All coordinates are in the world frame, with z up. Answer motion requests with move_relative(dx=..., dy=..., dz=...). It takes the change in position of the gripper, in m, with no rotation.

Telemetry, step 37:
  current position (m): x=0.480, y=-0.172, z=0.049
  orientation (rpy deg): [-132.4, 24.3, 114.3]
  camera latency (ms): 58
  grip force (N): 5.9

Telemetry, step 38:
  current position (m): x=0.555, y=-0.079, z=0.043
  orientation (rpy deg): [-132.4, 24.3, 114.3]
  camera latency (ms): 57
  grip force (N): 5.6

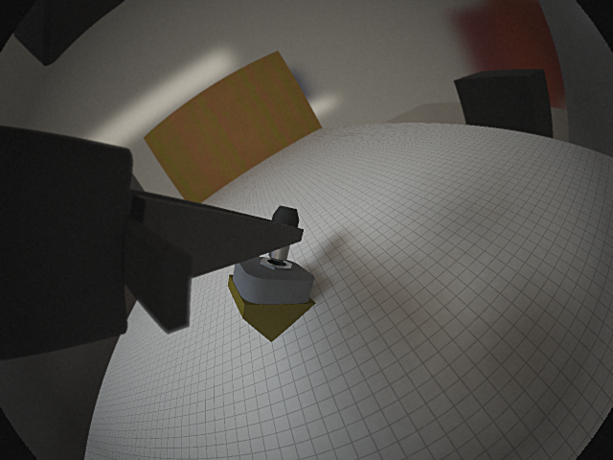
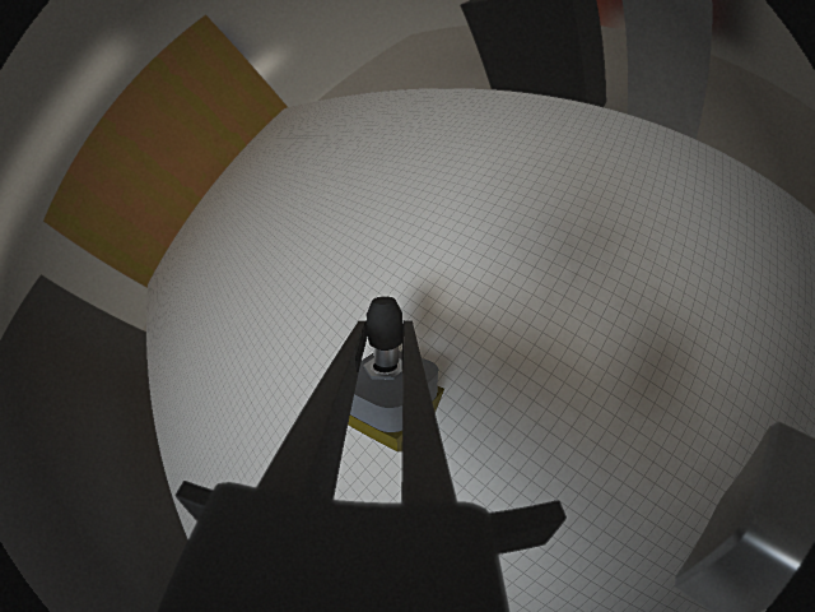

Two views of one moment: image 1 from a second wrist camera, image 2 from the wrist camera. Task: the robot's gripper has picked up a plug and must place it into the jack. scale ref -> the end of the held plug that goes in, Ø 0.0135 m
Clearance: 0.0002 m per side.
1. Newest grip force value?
5.6 N

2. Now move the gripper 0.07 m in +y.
move_relative(dx=0.000, dy=0.070, dz=0.000)

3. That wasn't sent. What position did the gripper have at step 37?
x=0.480, y=-0.172, z=0.049
